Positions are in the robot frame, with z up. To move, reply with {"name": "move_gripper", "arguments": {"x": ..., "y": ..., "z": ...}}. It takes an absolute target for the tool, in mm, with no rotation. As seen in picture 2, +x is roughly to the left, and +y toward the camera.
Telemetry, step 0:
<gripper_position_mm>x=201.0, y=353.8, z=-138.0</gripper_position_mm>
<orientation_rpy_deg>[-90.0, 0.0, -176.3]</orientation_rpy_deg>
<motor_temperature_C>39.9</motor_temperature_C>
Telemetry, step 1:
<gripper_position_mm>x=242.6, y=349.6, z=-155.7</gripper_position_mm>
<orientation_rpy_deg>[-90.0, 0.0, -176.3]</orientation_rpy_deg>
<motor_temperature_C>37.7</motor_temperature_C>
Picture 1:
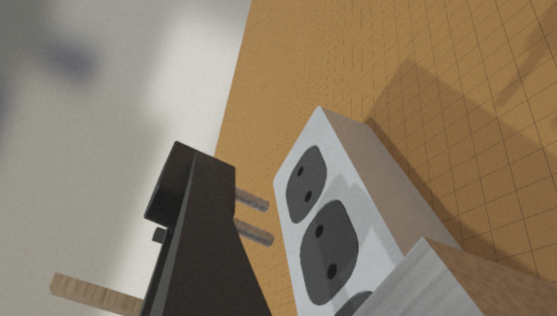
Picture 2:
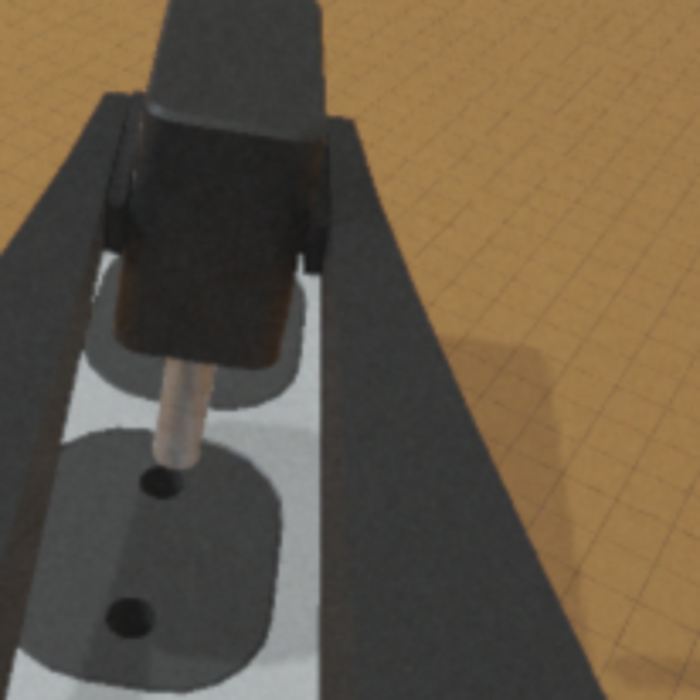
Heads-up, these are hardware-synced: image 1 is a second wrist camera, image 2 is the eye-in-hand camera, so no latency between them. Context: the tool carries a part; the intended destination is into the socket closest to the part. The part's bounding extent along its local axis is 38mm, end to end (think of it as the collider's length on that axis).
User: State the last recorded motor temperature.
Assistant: 37.7 C

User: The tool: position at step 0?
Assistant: x=201.0, y=353.8, z=-138.0

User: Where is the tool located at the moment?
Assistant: x=242.6, y=349.6, z=-155.7
